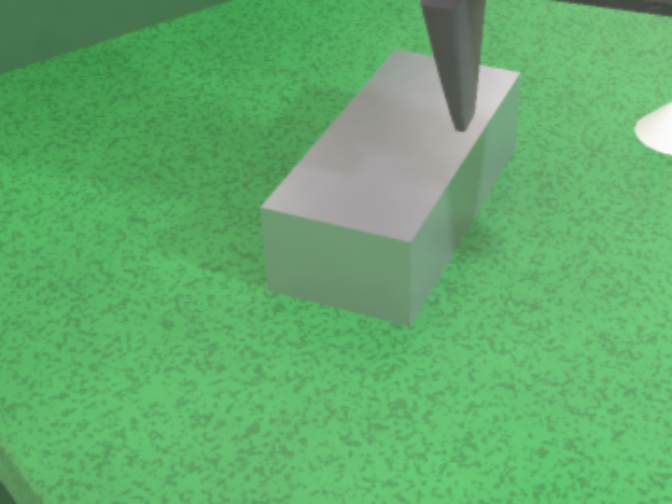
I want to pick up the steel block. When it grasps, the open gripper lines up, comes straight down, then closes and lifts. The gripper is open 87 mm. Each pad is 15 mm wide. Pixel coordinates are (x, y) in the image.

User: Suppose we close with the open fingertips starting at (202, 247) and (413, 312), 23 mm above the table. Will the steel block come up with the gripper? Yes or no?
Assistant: No
